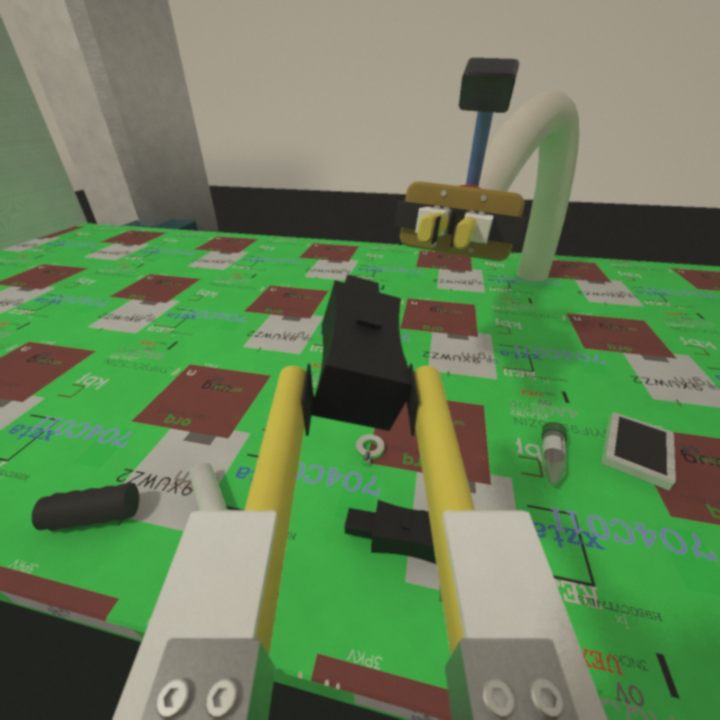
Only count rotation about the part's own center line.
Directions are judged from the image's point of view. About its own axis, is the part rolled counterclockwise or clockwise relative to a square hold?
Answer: clockwise

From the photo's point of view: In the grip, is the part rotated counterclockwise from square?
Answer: no

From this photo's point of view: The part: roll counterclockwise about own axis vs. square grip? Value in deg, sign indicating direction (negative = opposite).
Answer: -17
